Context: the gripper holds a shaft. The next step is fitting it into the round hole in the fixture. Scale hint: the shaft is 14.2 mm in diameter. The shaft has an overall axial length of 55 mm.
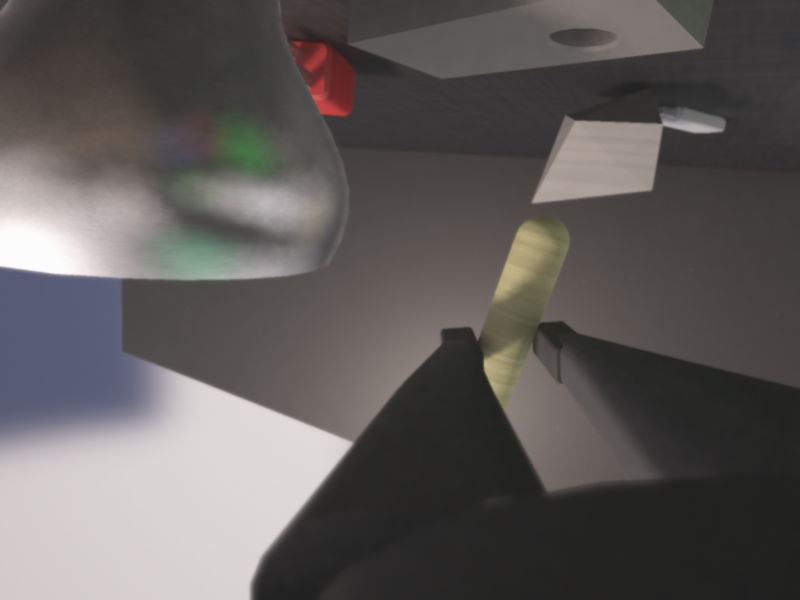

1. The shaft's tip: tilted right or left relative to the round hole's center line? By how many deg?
Right, 11 degrees

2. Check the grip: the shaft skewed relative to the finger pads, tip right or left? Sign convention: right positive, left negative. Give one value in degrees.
22

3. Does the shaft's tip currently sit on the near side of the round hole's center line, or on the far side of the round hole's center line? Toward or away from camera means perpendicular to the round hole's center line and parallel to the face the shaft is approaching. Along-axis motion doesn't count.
Far side
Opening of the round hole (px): (582, 40)
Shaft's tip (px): (551, 216)
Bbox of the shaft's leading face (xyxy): [546, 215, 556, 218]
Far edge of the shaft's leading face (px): (551, 217)
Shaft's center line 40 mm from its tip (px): (500, 353)
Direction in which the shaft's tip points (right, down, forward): [0.30, -0.93, -0.22]
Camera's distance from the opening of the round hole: 14.5 cm

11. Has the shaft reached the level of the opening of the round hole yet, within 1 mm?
No
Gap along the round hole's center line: 42.9 mm
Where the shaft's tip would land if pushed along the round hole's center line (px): (579, 43)
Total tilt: 11 degrees
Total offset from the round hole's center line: 1.7 mm
